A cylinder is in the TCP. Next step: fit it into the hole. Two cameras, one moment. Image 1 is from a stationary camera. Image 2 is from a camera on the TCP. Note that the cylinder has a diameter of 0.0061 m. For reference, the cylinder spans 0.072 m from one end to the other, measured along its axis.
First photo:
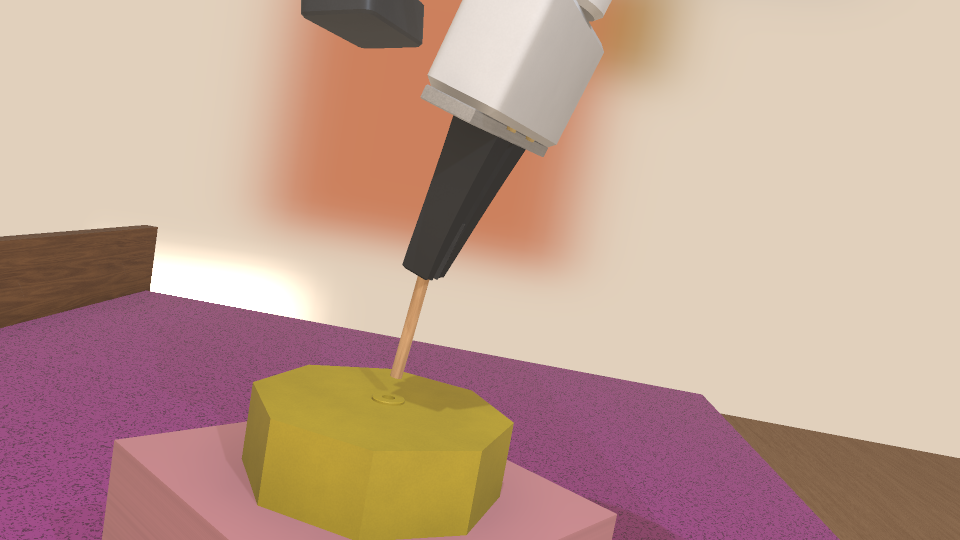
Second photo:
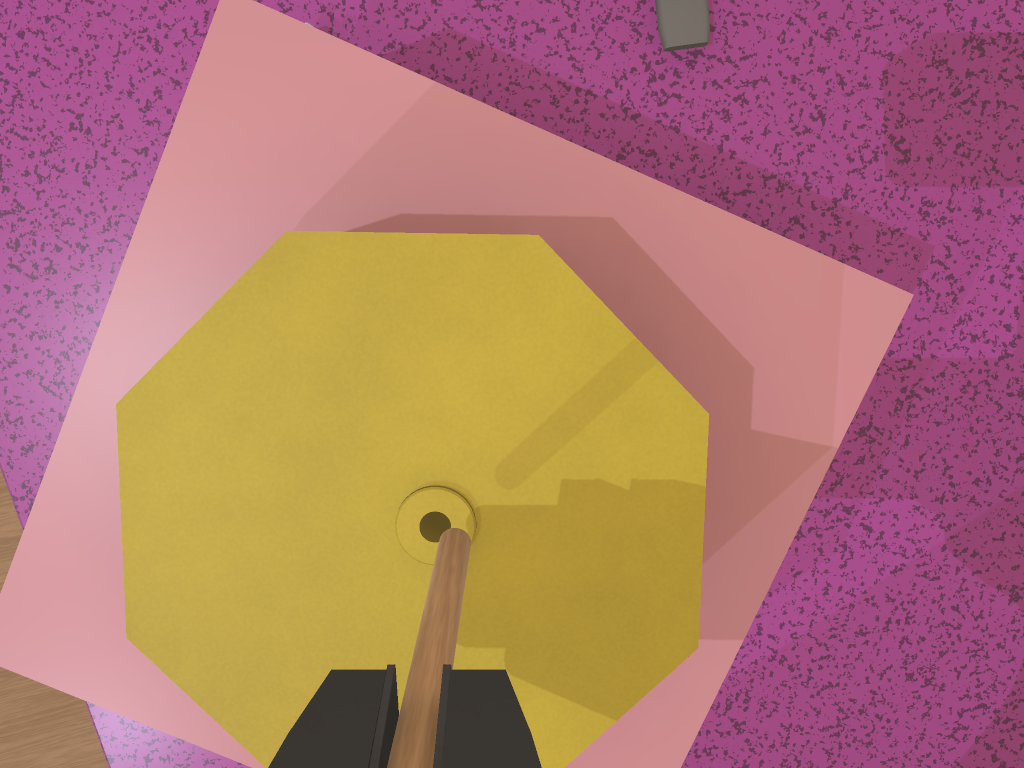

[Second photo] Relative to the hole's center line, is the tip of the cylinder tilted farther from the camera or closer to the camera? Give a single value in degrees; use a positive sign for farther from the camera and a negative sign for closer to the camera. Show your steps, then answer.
If it were straight, the cylinder would be seen about 18° from end-on
It's seen about 25° from end-on
Its back end leans 25 - 18 = 7° farther from the camera, so its tip points closer to the camera
Final answer: -7
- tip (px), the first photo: (396, 376)
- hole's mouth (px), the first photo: (388, 397)
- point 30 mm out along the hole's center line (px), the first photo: (398, 339)
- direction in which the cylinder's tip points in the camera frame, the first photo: [-0.28, 0.95, 0.16]
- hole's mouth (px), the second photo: (435, 527)
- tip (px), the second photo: (455, 542)
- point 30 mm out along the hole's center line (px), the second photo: (419, 579)
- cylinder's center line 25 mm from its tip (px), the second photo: (443, 605)
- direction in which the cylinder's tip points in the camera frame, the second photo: [0.02, -0.24, 0.97]
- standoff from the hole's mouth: 9.9 mm
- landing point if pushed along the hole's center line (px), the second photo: (458, 527)
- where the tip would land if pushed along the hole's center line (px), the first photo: (392, 395)
